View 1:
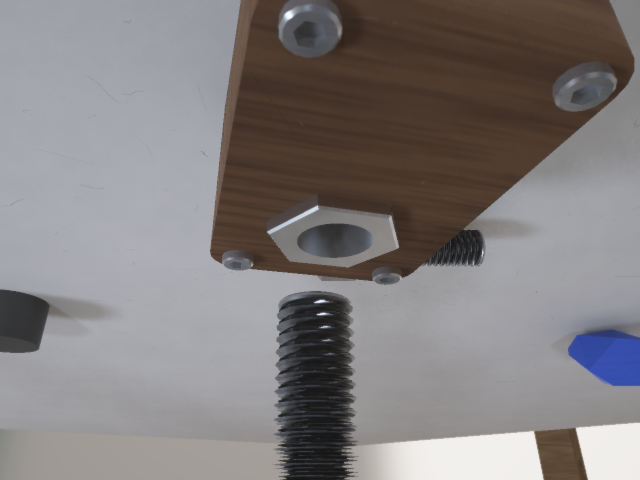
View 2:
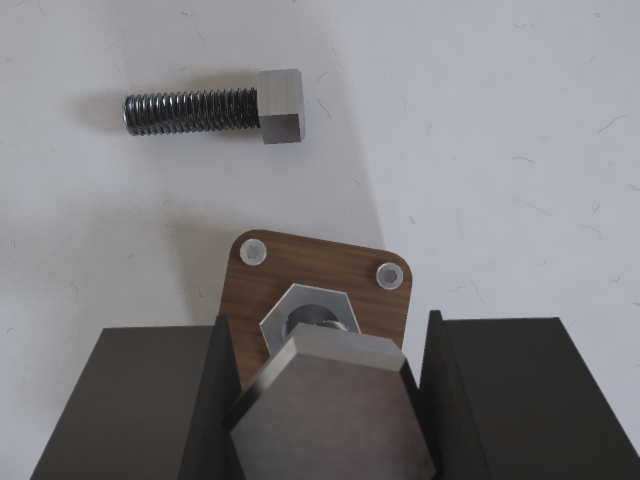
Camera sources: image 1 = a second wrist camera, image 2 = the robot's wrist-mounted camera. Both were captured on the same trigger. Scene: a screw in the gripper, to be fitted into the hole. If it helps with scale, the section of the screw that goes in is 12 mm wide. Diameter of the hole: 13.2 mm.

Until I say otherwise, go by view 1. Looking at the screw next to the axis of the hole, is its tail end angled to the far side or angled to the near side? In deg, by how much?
0°
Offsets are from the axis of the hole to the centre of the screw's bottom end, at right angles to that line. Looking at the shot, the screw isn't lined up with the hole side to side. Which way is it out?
Left
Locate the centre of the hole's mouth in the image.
(335, 241)
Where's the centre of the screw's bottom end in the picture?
(314, 303)
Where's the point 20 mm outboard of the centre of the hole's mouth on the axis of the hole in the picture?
(338, 358)
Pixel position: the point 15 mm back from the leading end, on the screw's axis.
(315, 403)
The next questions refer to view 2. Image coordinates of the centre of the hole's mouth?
(311, 334)
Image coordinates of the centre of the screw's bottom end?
(329, 350)
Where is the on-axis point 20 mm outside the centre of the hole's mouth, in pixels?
(308, 350)
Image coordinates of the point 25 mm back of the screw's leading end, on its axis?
(330, 381)
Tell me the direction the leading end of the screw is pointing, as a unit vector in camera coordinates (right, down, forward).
[0.03, 0.06, 1.00]
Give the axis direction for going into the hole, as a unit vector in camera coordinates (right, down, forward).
[0.03, 0.06, 1.00]
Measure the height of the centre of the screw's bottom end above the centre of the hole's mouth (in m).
0.012 m
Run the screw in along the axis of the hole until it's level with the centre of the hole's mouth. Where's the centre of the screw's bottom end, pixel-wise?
(328, 340)
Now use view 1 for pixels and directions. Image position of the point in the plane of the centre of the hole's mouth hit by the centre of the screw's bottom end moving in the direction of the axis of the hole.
(314, 237)
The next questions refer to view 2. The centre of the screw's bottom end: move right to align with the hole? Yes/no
No
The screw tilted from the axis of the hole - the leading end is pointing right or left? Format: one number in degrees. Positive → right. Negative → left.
0
